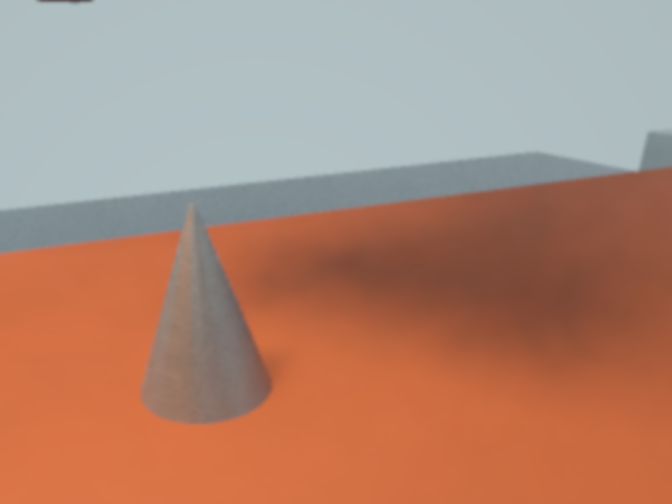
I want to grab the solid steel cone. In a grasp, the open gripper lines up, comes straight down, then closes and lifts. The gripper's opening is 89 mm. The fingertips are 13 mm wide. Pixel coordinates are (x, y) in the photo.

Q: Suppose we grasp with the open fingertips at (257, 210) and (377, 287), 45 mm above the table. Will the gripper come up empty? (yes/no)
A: yes
